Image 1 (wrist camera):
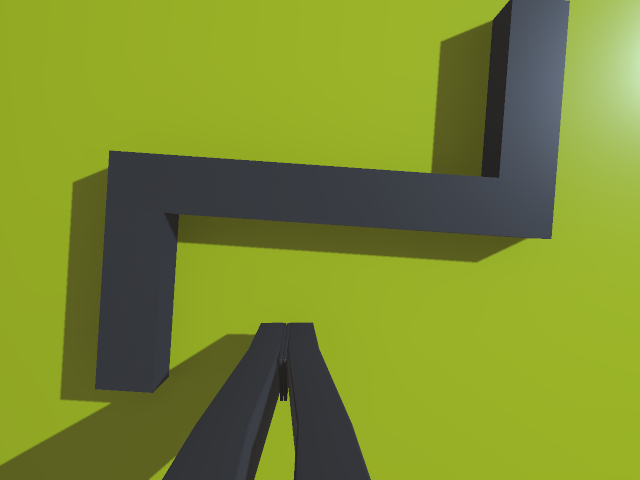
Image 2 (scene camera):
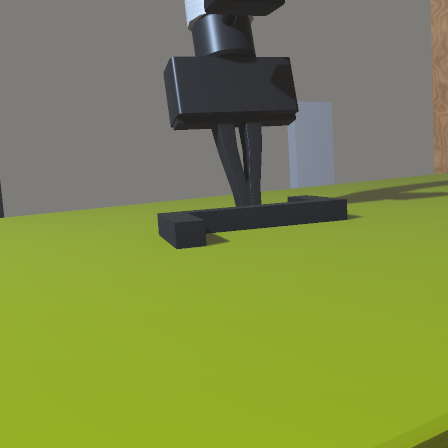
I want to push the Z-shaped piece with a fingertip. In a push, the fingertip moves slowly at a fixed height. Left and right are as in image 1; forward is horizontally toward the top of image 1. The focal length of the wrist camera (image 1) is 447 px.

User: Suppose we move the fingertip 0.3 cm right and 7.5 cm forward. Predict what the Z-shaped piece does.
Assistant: It slides, and turns clockwise by about 10° (seen from above).

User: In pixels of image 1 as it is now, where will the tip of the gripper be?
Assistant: [295, 136]

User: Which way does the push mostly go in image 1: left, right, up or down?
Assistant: up

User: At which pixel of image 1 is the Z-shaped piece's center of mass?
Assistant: [331, 197]

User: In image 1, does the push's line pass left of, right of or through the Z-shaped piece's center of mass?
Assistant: Left of it
